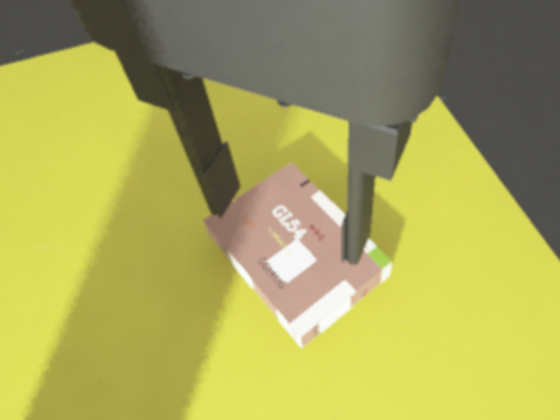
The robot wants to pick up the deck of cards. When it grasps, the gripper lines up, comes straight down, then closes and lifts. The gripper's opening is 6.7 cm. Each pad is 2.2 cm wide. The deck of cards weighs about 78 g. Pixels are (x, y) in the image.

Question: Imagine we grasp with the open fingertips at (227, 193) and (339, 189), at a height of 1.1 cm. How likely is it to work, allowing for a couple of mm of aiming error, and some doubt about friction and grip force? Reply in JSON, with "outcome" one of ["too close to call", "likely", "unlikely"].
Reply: {"outcome": "unlikely"}
